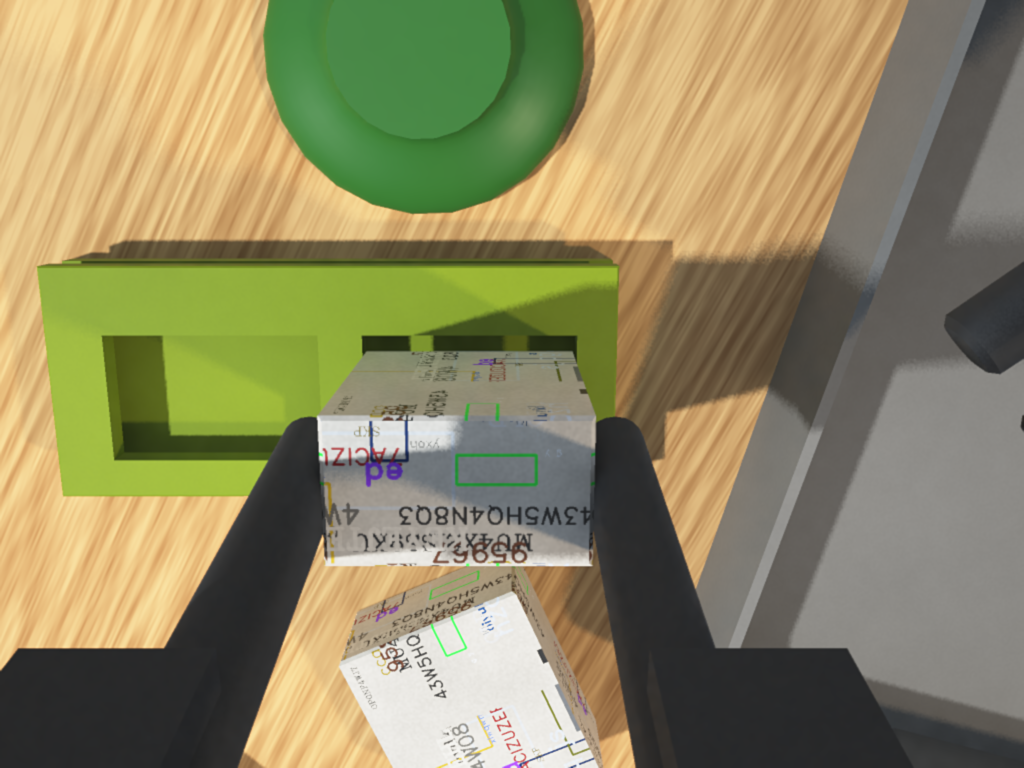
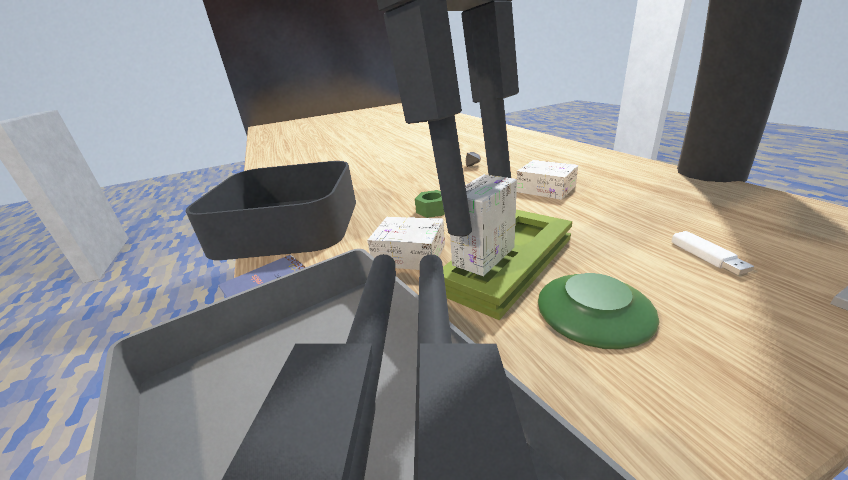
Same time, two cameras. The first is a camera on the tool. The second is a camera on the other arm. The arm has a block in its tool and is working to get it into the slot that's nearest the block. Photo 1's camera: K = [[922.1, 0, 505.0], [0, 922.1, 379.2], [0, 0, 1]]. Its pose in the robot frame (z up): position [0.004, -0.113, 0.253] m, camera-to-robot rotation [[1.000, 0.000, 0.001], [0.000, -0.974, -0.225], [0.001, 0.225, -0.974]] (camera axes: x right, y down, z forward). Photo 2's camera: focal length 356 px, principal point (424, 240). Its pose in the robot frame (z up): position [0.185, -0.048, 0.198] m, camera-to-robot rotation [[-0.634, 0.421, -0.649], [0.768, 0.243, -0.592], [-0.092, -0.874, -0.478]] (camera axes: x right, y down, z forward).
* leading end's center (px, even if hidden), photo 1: (470, 408)
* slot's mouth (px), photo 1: (470, 398)
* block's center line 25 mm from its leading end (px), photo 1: (465, 441)
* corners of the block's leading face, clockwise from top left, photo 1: (370, 354), (568, 354), (567, 461), (373, 461)
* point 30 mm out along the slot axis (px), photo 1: (464, 437)
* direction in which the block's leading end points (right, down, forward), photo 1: [0.00, -0.22, 0.98]
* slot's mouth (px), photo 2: (485, 261)
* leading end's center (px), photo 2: (484, 256)
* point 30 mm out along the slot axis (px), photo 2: (485, 224)
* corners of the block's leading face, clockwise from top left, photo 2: (453, 265), (484, 240), (513, 248), (482, 276)
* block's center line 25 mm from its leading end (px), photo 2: (483, 225)
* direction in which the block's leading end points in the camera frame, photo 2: [0.09, 0.87, 0.48]
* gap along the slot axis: 4 mm
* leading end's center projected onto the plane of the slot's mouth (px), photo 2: (484, 261)
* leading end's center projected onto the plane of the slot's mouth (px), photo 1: (470, 404)
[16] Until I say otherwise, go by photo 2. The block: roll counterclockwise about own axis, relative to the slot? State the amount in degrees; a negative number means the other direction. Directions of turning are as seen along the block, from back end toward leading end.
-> 0
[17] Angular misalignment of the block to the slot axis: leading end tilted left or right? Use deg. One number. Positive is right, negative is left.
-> 0
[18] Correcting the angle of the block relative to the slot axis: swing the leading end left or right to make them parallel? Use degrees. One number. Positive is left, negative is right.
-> 0
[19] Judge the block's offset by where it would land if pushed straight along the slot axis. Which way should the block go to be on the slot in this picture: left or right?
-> right
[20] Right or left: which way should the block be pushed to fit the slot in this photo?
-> It should be pushed to the right.
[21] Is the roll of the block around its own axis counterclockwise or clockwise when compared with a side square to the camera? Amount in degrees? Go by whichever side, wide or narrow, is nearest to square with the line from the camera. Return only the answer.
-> 31° clockwise
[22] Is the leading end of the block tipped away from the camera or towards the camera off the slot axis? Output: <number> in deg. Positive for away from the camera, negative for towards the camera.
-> 0
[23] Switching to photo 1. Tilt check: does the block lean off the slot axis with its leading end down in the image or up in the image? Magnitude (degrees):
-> 0°
